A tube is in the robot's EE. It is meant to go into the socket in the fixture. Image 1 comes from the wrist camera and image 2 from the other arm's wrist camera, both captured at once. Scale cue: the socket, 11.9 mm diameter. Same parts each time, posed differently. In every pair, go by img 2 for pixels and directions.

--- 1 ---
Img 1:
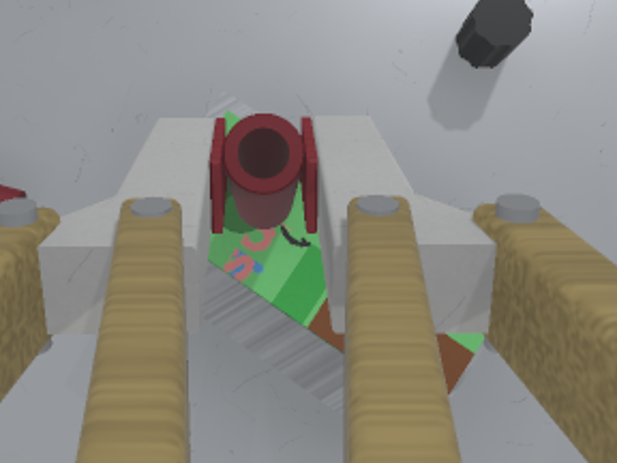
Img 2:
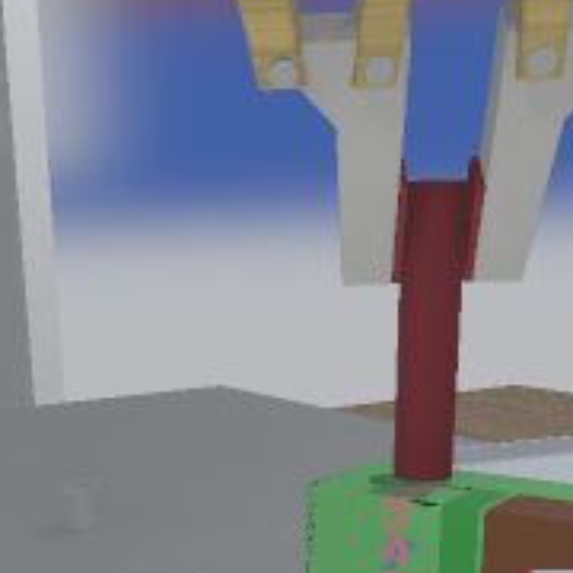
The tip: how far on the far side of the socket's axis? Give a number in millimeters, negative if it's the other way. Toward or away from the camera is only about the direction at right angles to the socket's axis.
1

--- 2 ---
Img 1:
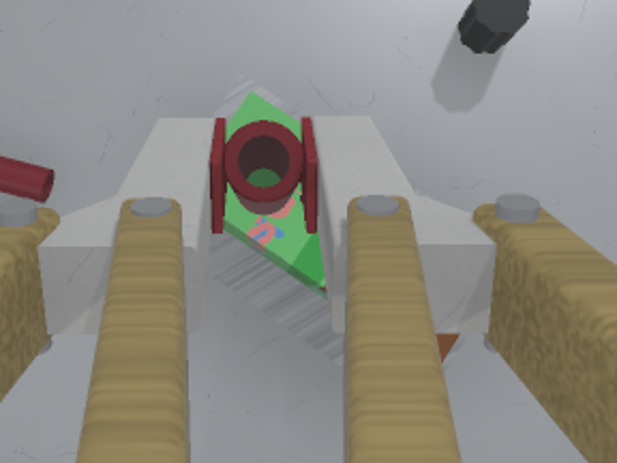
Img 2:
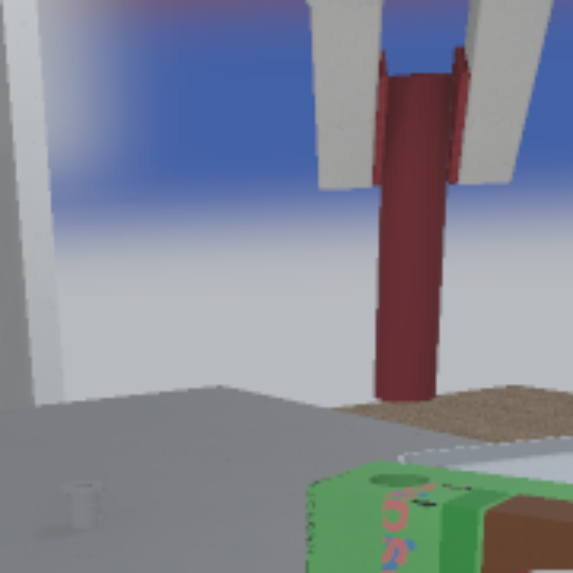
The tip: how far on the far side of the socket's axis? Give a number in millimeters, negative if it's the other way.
-5

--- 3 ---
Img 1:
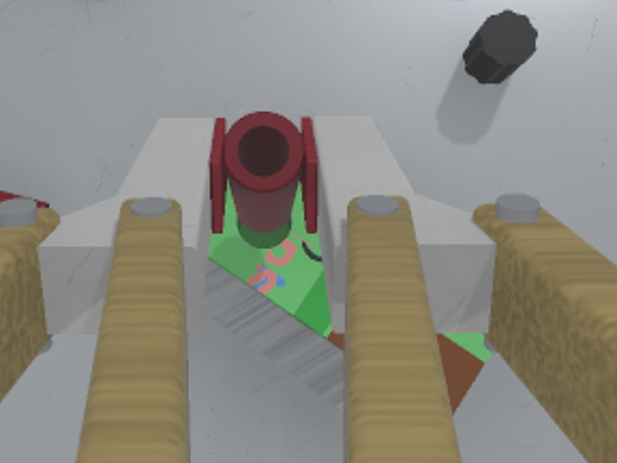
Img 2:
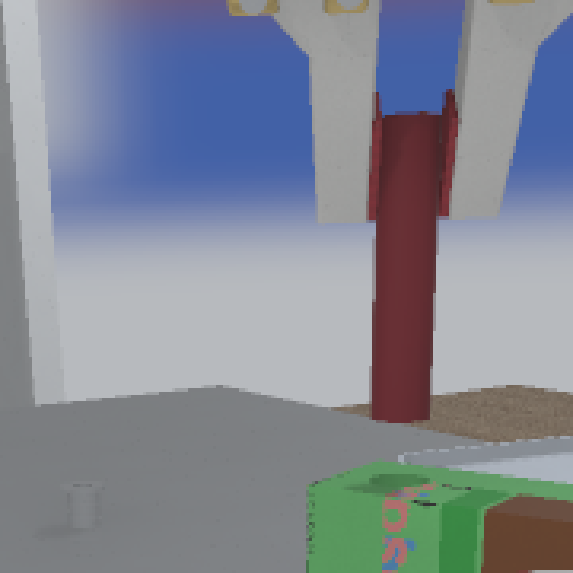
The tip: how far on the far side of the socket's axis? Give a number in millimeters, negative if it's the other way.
2

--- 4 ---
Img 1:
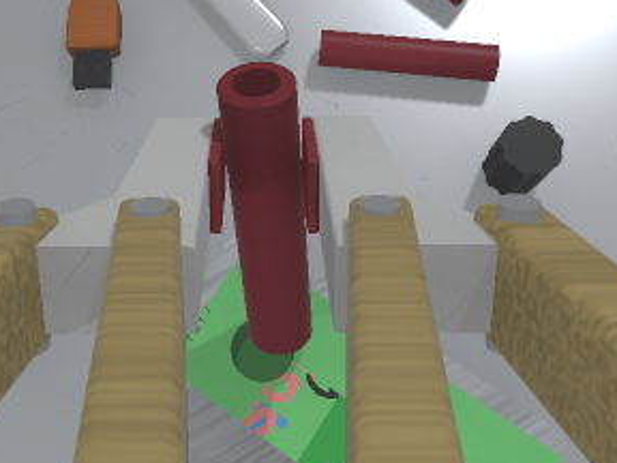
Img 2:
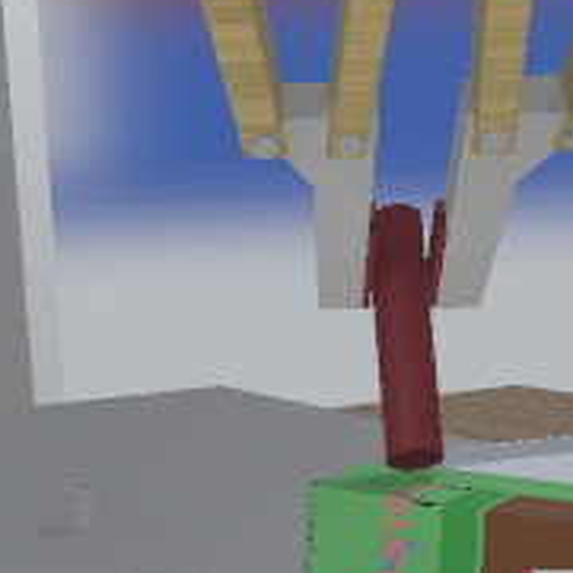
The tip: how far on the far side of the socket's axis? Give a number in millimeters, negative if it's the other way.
4

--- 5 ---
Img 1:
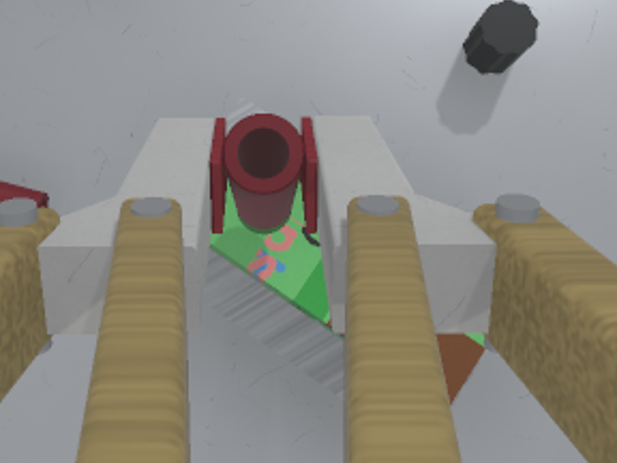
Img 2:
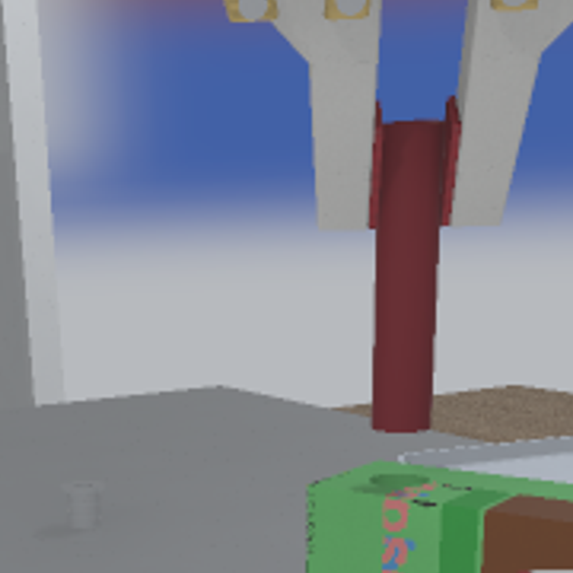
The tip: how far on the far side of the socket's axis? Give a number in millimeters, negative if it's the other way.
0

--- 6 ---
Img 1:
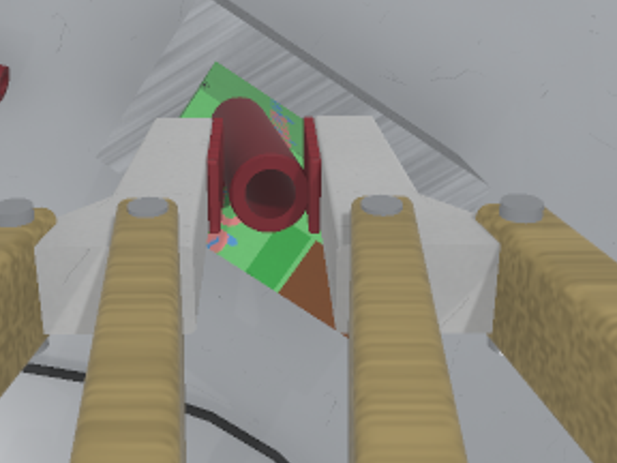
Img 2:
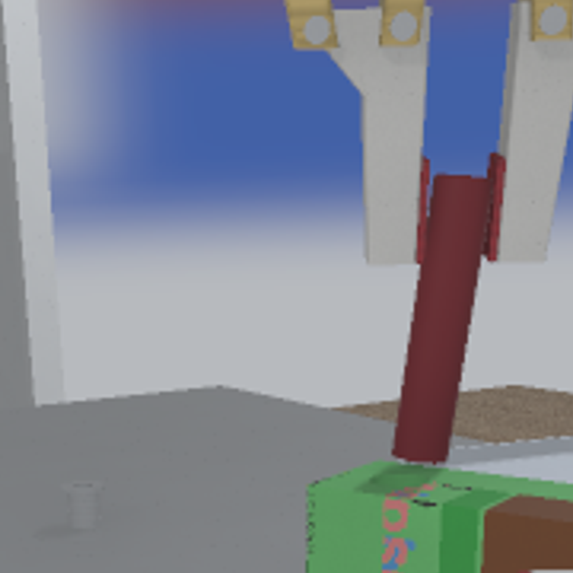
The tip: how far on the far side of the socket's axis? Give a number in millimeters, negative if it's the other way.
13
